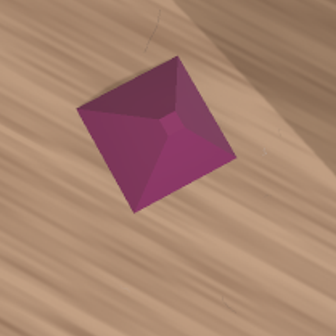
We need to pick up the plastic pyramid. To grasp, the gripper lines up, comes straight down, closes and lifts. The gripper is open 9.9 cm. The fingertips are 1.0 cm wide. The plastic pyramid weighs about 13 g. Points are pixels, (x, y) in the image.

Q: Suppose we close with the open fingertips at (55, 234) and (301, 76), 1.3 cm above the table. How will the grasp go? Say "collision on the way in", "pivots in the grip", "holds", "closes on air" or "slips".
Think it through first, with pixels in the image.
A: Way in: clear.
The fingers overlap it by 0.5 cm from their tips.
They meet a corner or a slope.
That's too steep for friction to hold.
Answer: slips
